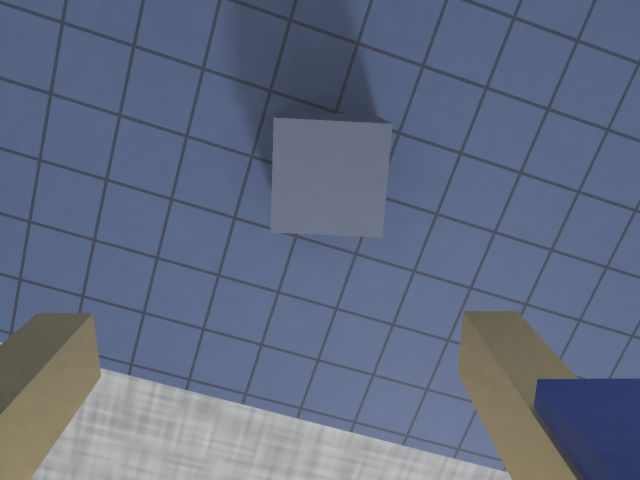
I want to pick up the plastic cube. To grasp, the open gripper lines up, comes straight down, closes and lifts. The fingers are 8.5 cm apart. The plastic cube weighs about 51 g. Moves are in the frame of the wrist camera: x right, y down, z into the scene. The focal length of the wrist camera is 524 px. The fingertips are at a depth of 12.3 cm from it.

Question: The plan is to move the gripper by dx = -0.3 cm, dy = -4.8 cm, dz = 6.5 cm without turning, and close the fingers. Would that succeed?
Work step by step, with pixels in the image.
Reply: Open fingertips: (166, 172) and (403, 173)
Their height above the table: 2.3 cm
Way in: clear.
The fingers overlap it by 1.5 cm from their tips.
Width at the pads: 3.8 cm
Once gripped, the pads press on it head-on.
Weight: about 51 g
Center of mass: (327, 170), 0.1 cm horizontally from the middle of where it's gripped
The pads can hold that.
Answer: Yes.
